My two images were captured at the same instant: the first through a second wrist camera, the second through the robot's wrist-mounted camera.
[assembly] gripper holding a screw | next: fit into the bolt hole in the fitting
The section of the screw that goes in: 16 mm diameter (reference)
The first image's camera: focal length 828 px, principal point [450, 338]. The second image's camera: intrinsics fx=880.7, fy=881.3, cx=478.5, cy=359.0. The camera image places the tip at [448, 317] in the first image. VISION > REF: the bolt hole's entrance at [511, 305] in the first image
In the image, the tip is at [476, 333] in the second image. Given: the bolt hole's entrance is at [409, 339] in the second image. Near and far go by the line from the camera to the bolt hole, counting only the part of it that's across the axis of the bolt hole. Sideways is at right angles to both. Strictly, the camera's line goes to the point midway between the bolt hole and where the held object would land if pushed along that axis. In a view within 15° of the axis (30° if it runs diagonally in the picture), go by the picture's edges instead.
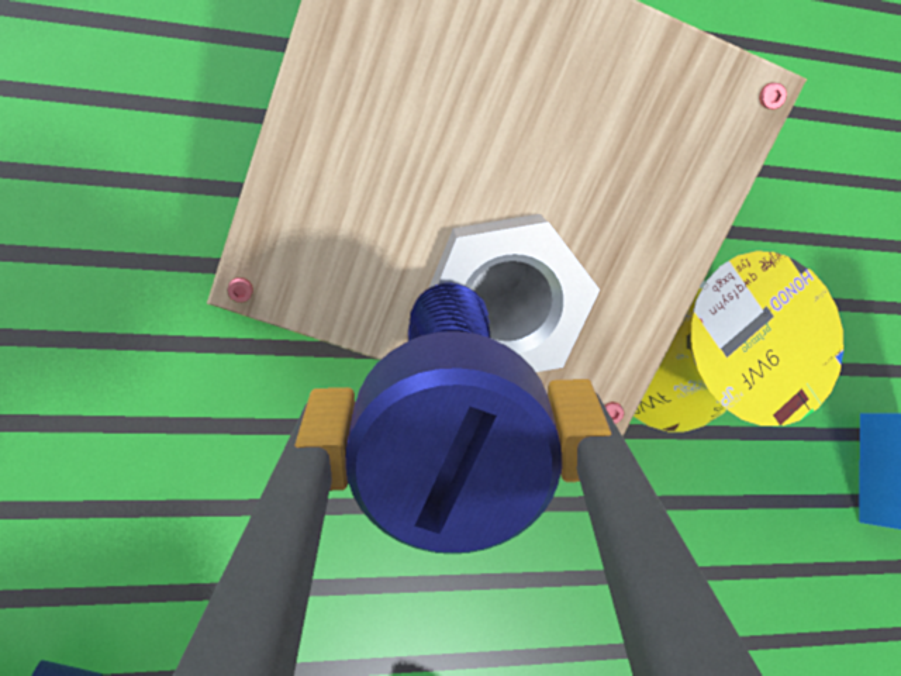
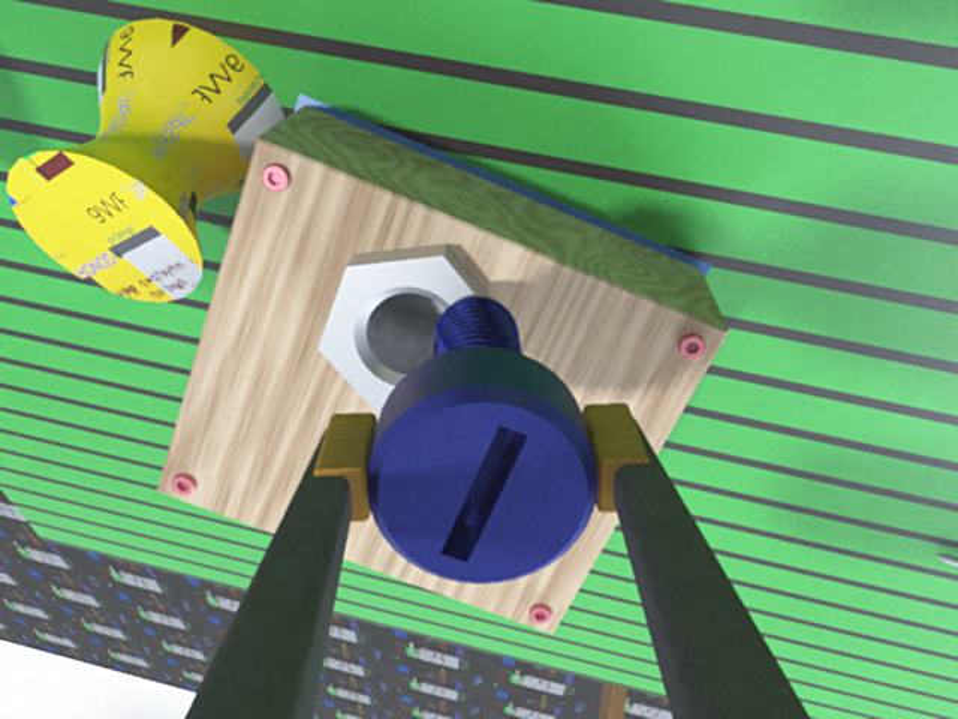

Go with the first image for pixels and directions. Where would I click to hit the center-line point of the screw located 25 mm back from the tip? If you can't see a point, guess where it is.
[450, 371]
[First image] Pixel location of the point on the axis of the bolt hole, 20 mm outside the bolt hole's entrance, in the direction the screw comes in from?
[530, 341]
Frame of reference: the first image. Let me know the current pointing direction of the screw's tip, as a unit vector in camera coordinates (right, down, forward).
[-0.02, -0.40, 0.92]
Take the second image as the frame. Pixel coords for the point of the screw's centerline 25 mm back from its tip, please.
[478, 390]
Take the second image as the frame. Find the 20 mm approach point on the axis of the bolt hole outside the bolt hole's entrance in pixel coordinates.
[393, 386]
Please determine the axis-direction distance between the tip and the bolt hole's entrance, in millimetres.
1
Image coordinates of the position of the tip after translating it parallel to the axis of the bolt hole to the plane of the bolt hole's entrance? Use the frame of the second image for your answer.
[477, 331]
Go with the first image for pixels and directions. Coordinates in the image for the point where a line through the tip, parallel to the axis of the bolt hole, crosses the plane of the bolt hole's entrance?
[448, 316]
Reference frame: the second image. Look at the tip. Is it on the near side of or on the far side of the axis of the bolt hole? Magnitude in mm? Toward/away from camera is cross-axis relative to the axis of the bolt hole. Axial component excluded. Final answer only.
5 mm to the near side
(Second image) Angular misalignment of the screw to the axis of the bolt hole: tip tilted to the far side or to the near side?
Far side
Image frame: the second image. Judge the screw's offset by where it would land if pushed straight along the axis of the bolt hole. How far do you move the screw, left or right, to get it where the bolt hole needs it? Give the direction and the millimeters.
12 mm left
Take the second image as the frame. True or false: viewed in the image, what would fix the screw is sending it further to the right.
False
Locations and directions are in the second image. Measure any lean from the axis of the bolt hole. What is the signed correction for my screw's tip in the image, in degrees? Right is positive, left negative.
4°
